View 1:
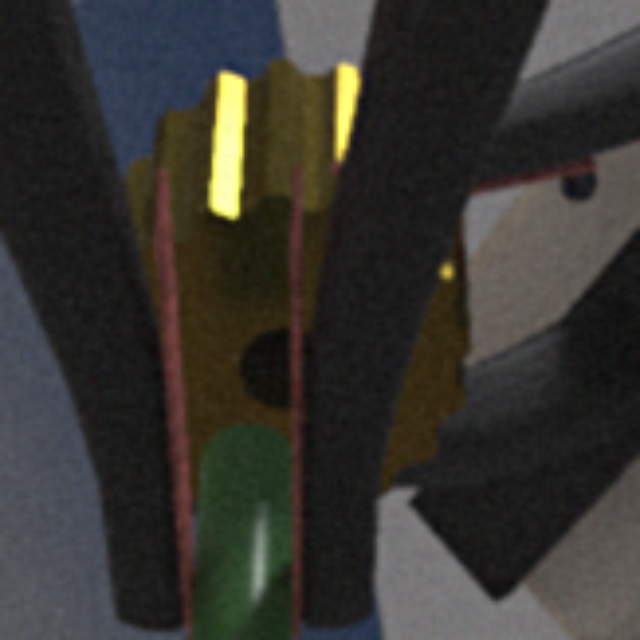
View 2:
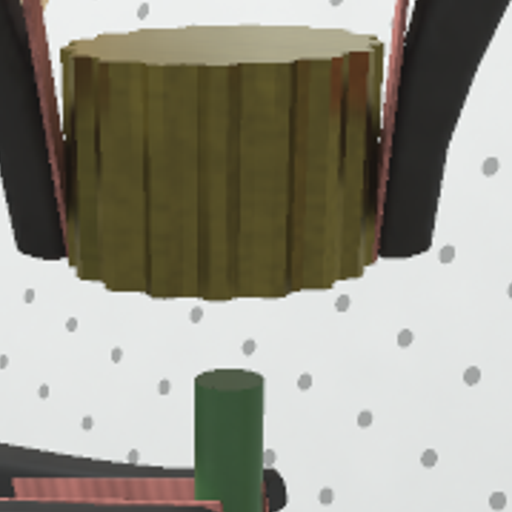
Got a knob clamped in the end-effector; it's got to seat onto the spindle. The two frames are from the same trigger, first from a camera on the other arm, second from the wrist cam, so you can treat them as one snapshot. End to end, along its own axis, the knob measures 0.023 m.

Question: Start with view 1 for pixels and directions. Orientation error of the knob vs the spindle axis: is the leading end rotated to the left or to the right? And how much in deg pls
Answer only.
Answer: 0°
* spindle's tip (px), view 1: [248, 463]
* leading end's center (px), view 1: [285, 369]
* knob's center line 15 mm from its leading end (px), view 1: [288, 276]
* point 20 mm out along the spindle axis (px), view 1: [253, 329]
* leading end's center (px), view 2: [219, 260]
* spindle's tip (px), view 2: [229, 379]
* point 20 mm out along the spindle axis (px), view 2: [231, 206]
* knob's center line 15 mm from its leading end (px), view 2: [220, 120]
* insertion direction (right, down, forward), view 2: [0.03, 0.89, 0.46]
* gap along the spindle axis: 1.5 cm
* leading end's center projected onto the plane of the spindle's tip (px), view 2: [219, 386]
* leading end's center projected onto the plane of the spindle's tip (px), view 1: [282, 469]
